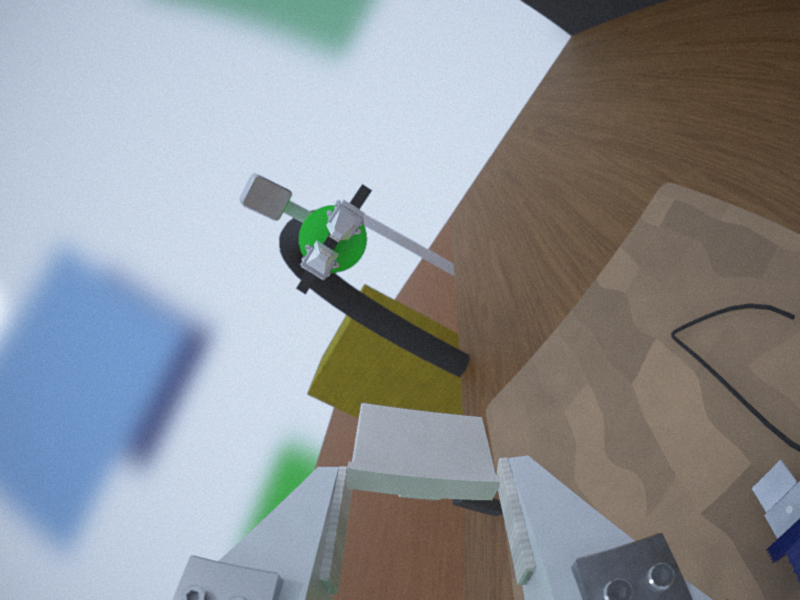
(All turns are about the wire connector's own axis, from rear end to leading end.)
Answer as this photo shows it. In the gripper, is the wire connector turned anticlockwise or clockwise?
Clockwise

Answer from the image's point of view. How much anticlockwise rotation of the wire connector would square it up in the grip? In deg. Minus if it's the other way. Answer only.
13.4

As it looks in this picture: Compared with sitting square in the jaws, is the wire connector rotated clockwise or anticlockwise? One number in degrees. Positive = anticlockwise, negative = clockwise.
-13.4
